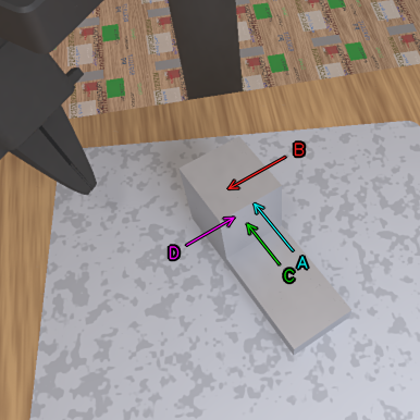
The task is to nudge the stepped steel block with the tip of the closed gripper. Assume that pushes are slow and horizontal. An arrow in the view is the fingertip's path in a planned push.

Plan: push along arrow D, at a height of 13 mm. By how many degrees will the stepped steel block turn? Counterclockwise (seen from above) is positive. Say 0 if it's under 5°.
-23
